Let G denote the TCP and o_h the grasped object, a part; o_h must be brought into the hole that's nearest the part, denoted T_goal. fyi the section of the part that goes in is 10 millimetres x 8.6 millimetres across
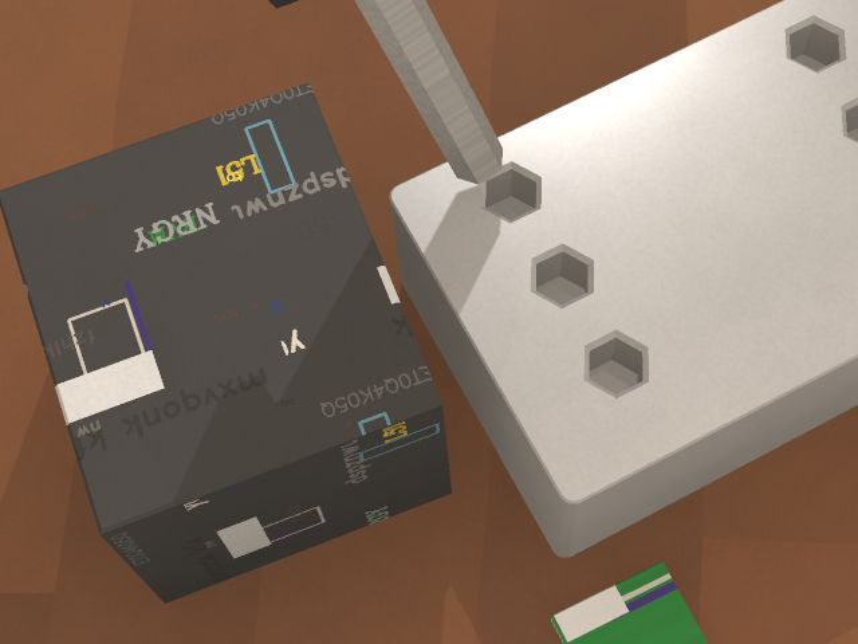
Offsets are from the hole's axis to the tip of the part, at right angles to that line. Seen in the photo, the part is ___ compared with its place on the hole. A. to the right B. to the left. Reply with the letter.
B
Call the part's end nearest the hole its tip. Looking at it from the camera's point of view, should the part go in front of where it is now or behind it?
front
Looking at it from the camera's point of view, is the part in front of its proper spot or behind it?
behind
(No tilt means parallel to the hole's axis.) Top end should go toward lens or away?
toward
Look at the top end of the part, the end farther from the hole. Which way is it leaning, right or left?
Left
